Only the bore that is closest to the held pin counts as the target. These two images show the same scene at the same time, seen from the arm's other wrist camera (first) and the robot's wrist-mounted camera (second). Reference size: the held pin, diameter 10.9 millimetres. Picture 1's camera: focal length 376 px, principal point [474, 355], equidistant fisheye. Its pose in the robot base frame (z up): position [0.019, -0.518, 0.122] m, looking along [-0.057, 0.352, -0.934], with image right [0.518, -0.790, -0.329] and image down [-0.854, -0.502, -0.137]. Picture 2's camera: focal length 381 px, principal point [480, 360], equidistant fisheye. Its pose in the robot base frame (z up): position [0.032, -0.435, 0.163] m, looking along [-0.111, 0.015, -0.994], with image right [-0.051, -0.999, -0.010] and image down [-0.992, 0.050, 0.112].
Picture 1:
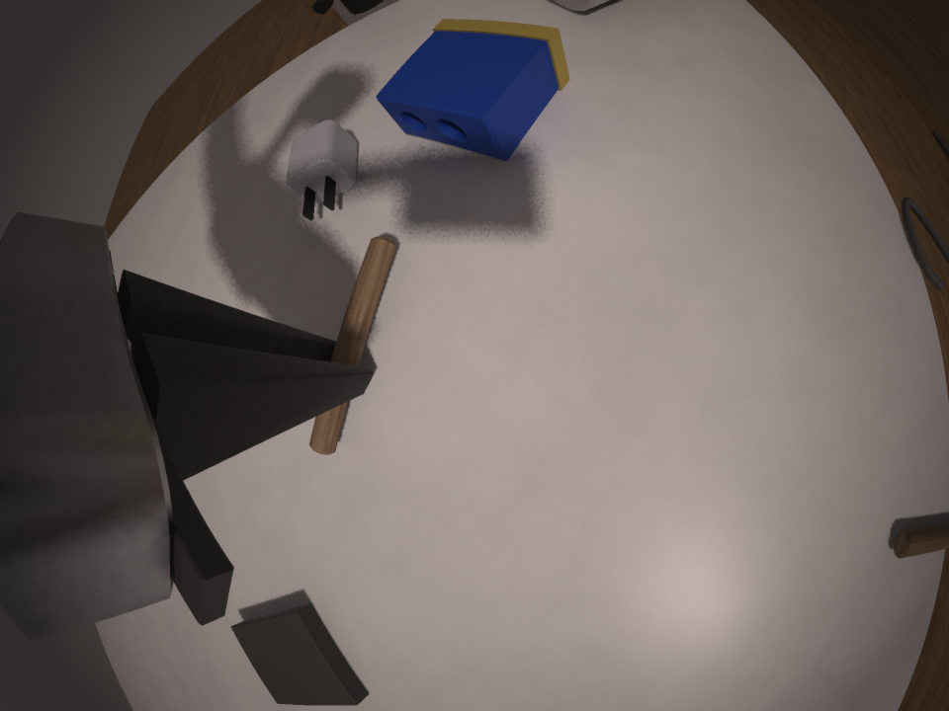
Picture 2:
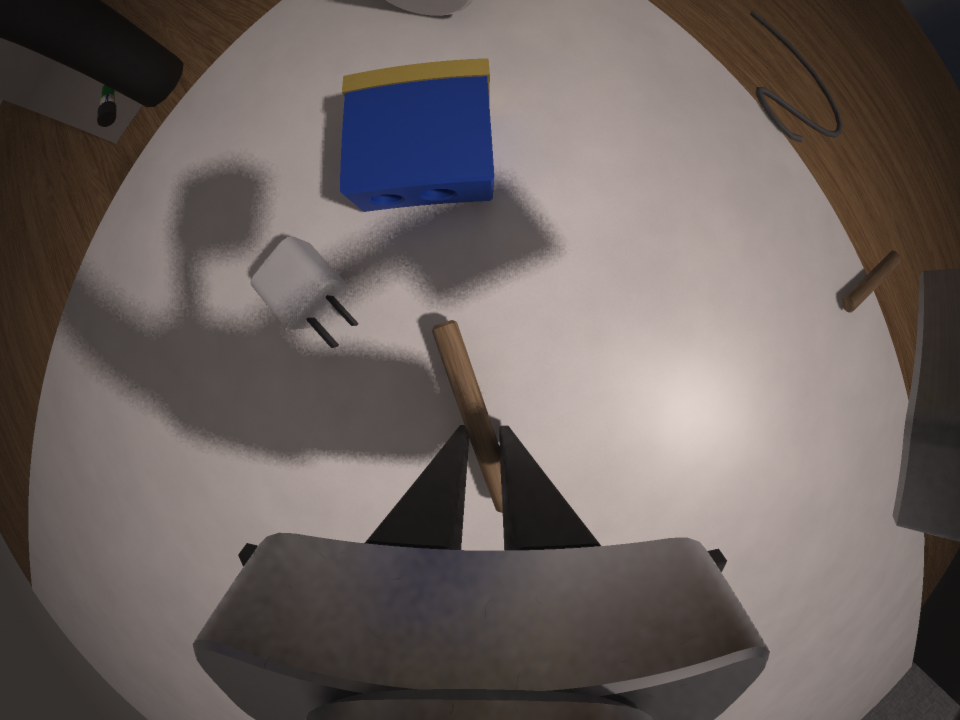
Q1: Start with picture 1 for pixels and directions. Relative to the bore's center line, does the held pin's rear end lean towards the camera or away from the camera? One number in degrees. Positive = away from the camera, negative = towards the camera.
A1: -11
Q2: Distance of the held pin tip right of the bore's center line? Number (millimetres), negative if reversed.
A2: 3.1
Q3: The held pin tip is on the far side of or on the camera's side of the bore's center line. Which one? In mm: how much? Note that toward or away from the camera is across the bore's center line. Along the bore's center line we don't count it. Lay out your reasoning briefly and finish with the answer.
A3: Picture 1: tip at [384, 240], bore at [451, 130]
Picture 2: tip at [443, 322], bore at [438, 195]
Let g be the gap along the axis, d the offset away from picture 1's camera, and s the offset to the right in picture 1
s ≈ 3.1 mm
In picture 1 it looks 49.6 mm out along the axis: 0.92 g + 0.4 d = 49.6
In picture 2 it looks -0.6 mm across the axis (right is positive): -0.59 d + 0.81 s = -0.6
Solving: g = 51.6 mm, d = 5.3 mm
=> Far side, 5.3 mm
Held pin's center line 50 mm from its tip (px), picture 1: [344, 362]
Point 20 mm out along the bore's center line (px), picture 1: [423, 168]
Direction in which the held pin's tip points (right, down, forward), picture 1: [0.29, -0.96, 0.04]
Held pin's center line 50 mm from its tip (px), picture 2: [482, 436]
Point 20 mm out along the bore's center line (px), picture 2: [440, 242]
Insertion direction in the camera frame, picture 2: [-0.05, -0.99, -0.11]
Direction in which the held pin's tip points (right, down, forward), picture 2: [-0.32, -0.94, -0.10]
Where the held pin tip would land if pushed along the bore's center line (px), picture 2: [437, 199]
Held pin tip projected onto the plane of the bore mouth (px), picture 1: [454, 138]
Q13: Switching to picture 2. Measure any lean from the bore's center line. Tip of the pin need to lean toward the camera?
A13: Yes
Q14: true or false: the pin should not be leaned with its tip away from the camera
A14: true
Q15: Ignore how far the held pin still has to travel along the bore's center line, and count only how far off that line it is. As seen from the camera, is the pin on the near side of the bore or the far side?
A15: far
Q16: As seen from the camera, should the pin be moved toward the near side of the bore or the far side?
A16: near
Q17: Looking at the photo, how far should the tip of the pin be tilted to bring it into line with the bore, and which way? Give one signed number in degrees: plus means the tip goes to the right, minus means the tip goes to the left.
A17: 15°
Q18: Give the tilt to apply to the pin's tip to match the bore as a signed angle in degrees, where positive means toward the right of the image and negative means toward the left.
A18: +15°
